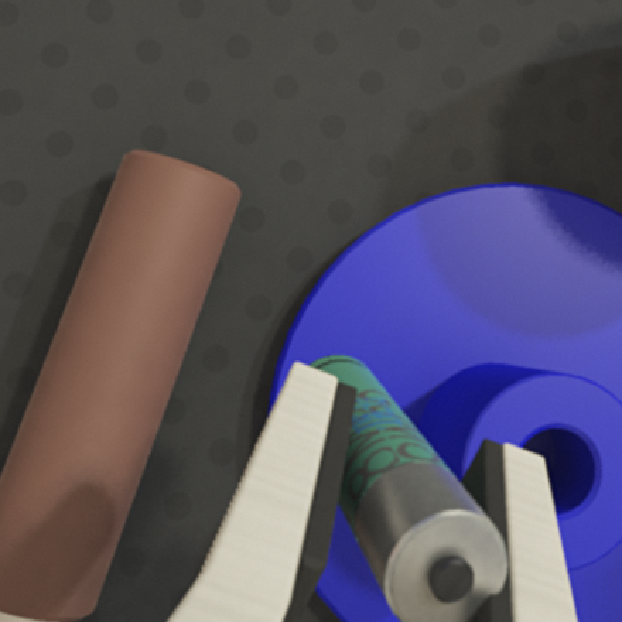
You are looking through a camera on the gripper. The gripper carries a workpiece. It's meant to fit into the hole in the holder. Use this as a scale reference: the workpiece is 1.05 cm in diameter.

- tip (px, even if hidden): [333, 395]
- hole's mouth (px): [557, 471]
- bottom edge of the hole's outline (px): [557, 515]
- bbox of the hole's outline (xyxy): [516, 428, 597, 515]
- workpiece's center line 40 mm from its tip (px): [433, 551]
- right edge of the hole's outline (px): [597, 470]
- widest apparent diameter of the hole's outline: 87 px
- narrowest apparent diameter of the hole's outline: 80 px
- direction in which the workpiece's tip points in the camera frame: [-0.33, -0.11, 0.94]
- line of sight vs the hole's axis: 19°
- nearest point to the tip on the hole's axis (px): [583, 484]
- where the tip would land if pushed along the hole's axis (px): [325, 390]

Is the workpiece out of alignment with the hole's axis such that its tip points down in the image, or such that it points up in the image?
up

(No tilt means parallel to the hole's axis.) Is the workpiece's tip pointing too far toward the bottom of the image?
No

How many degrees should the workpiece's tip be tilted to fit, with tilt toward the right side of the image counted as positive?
7°

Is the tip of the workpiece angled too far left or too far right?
Too far left

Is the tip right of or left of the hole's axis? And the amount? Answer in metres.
left, 0.0315 m

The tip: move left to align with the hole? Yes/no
no

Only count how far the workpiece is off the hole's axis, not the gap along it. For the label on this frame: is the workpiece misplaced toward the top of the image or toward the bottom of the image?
Top
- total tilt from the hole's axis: 17°
